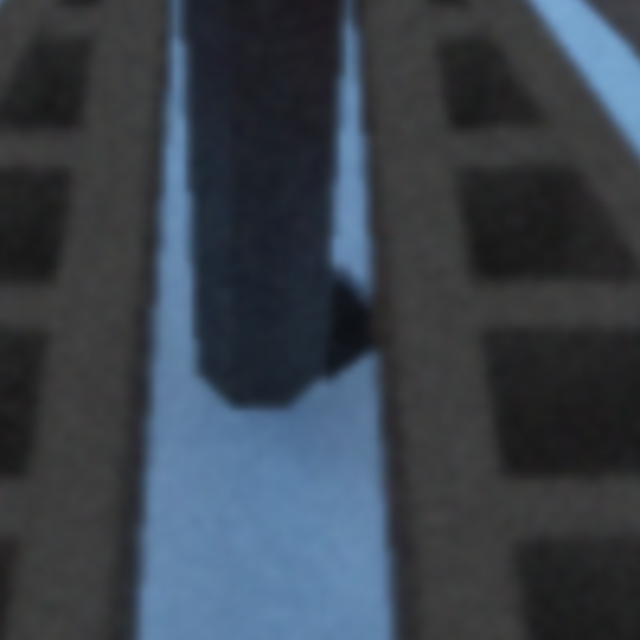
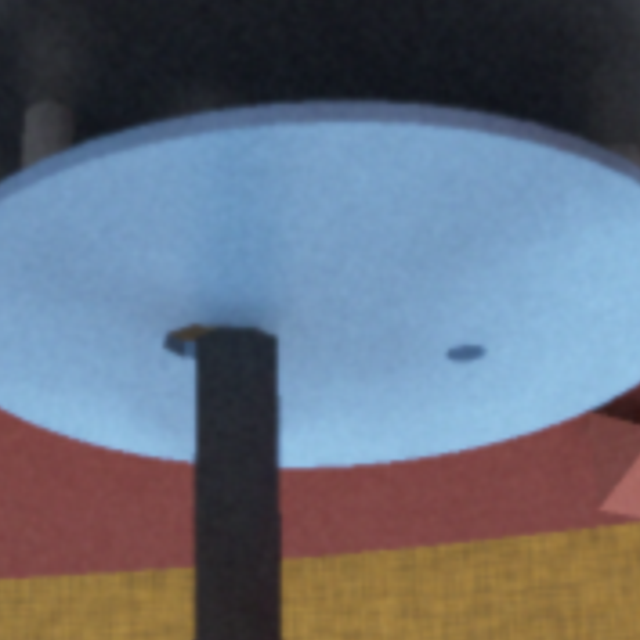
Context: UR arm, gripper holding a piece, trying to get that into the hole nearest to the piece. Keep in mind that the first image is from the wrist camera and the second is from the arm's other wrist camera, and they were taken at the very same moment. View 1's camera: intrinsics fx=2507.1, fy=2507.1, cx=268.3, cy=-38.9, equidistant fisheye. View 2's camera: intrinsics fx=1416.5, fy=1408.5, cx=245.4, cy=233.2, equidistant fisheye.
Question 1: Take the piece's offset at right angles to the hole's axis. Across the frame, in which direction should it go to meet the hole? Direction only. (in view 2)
left

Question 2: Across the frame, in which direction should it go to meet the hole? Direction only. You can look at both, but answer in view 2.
left

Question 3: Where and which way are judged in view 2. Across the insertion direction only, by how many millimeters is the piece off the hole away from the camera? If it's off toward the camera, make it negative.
-3 mm

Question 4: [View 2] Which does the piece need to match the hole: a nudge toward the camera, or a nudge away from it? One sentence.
It needs a nudge away from the camera.

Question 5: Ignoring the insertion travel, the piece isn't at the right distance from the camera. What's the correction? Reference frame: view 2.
Move it farther from the camera.
